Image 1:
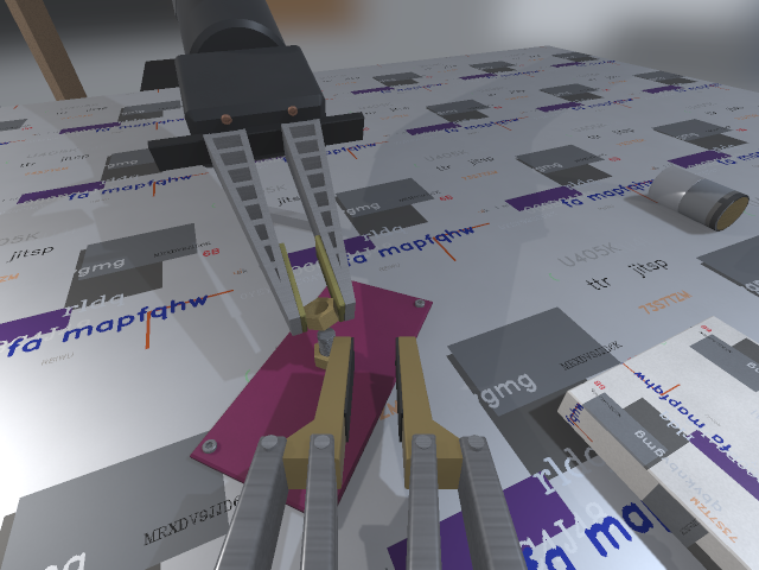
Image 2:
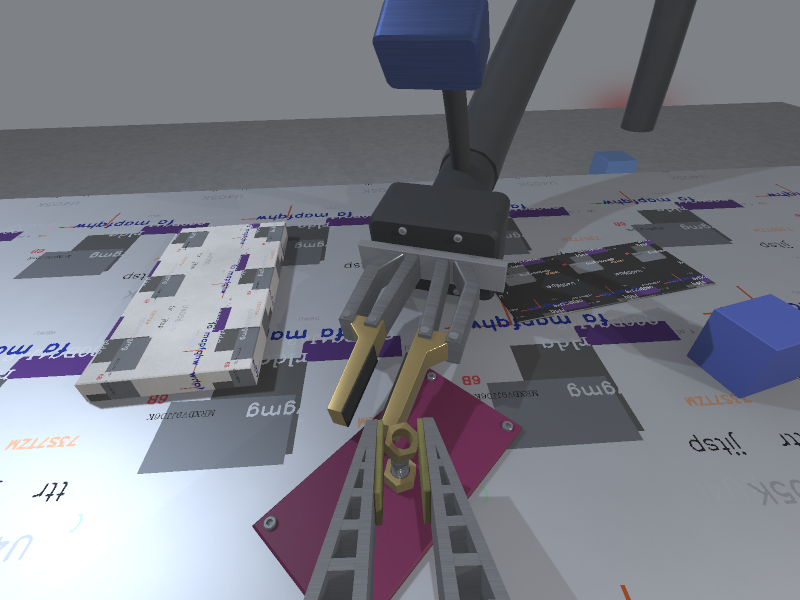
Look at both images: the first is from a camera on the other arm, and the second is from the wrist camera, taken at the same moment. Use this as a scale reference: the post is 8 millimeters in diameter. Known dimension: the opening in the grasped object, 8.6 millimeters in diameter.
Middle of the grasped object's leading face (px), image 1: (323,319)
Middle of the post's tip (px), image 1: (325,333)
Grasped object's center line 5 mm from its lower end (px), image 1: (319,310)
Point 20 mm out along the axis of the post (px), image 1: (320,298)
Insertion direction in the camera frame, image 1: [0.02, 0.76, 0.64]
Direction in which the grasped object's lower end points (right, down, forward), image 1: [0.25, 0.78, 0.57]
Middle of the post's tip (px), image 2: (399,456)
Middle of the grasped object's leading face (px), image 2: (399,446)
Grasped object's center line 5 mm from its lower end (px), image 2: (401,440)
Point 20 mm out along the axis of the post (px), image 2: (398,428)
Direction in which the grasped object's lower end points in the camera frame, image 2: [-0.18, 0.68, 0.71]
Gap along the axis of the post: 8.0 mm
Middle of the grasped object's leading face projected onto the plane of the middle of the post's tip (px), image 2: (399,456)
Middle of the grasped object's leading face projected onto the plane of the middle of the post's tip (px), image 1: (325,332)
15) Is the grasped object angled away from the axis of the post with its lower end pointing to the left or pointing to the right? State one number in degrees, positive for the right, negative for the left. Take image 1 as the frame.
+12
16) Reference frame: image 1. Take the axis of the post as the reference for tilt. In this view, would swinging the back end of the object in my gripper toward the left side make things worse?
Yes
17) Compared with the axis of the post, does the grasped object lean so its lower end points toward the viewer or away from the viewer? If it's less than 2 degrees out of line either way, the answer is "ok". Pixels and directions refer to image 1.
Toward
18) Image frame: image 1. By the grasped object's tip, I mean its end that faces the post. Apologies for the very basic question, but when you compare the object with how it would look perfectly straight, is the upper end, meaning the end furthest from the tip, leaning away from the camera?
Yes
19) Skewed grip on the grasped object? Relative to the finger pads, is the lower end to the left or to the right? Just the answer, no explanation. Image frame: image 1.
Right
